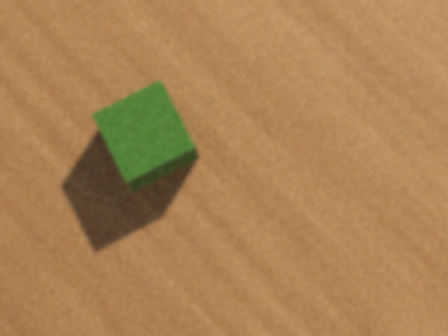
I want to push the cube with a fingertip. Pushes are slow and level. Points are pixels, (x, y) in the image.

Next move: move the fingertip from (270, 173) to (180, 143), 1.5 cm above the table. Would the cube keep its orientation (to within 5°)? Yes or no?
Yes

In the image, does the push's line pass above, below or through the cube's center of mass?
Through it

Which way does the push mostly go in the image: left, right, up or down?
left
